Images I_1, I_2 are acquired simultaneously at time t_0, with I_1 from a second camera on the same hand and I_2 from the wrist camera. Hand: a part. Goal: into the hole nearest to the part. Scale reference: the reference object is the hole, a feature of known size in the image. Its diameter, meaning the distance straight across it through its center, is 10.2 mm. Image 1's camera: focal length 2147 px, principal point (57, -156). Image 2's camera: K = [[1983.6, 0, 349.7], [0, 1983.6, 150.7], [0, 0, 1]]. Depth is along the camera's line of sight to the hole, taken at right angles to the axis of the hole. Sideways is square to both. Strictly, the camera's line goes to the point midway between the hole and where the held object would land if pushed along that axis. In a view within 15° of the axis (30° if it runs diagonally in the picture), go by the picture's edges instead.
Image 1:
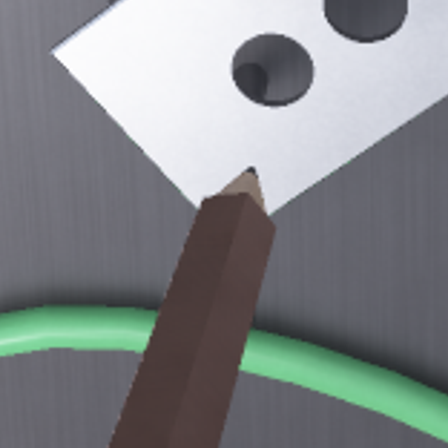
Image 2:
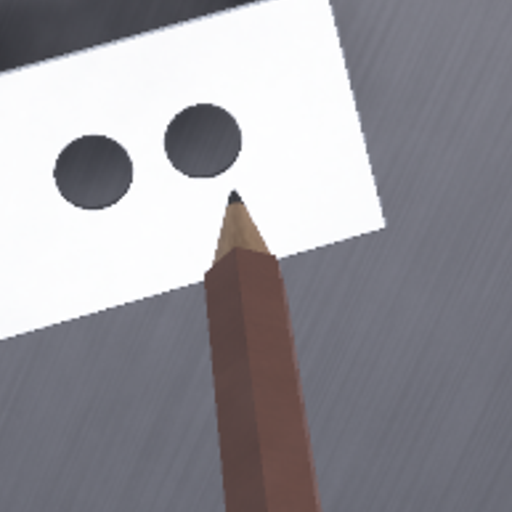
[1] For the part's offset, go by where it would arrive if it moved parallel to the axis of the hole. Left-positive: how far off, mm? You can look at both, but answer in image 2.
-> -1.1 mm
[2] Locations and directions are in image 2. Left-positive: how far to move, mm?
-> 1.1 mm
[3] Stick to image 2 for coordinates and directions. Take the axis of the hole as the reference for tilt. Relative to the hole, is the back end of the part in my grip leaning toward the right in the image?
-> No
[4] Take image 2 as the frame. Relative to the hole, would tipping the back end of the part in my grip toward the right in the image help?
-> Yes
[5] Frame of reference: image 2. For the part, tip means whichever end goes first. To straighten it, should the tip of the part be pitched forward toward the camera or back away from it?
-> The tip should be pitched back away from the camera.
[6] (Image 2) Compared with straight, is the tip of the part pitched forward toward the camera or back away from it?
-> The tip is pitched forward toward the camera.
